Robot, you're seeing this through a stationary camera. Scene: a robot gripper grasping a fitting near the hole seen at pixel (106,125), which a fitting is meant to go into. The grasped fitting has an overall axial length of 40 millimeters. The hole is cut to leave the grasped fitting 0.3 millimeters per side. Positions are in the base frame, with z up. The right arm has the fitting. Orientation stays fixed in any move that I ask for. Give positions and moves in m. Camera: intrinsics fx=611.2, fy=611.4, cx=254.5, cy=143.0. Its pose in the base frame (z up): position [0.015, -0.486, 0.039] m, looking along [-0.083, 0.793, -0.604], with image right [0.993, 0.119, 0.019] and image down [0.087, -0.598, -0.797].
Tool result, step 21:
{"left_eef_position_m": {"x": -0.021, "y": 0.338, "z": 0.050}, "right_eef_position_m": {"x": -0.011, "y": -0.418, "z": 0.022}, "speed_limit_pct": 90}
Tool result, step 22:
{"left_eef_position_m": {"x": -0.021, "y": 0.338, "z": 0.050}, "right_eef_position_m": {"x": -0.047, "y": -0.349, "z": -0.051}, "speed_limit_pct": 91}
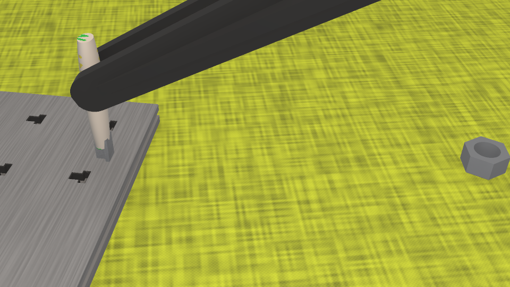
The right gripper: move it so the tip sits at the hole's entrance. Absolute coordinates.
{"x": -0.054, "y": -0.328, "z": -0.055}
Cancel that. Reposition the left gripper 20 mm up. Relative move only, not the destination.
{"x": 0.000, "y": 0.000, "z": 0.020}
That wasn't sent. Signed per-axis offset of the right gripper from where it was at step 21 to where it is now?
{"x": -0.036, "y": 0.069, "z": -0.073}
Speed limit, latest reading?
91%
